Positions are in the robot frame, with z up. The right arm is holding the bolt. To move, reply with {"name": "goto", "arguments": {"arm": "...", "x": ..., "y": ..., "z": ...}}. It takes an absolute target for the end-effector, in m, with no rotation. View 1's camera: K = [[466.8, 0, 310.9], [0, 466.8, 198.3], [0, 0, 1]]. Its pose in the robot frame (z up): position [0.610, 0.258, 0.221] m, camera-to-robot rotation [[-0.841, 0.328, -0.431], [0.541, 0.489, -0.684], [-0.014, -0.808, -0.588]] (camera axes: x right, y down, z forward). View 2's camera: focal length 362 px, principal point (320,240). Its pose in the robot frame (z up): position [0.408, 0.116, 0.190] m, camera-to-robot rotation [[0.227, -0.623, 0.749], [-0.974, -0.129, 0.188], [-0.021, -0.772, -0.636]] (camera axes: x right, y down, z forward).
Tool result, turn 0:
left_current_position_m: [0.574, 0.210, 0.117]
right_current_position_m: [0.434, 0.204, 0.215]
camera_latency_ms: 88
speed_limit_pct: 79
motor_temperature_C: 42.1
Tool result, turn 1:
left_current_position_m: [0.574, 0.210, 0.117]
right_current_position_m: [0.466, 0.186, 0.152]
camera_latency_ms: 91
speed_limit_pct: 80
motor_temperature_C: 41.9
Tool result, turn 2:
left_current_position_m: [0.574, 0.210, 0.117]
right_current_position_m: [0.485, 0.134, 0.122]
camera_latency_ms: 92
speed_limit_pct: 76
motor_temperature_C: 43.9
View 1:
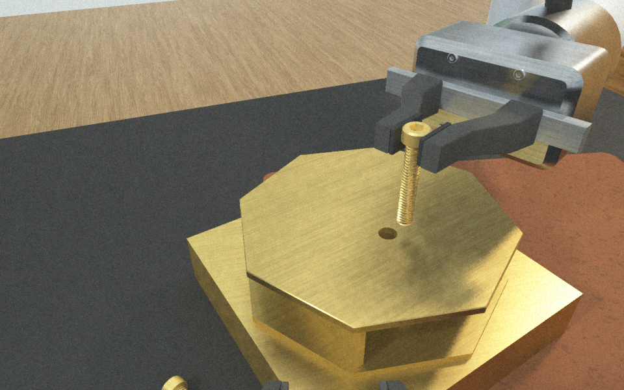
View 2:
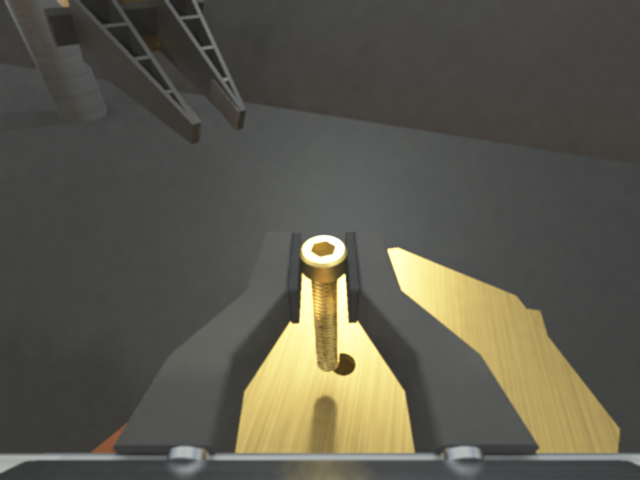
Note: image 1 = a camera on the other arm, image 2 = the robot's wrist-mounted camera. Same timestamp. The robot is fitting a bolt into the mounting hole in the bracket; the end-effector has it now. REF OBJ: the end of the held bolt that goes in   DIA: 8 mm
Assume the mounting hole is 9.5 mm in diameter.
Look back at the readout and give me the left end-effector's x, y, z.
[0.574, 0.210, 0.117]
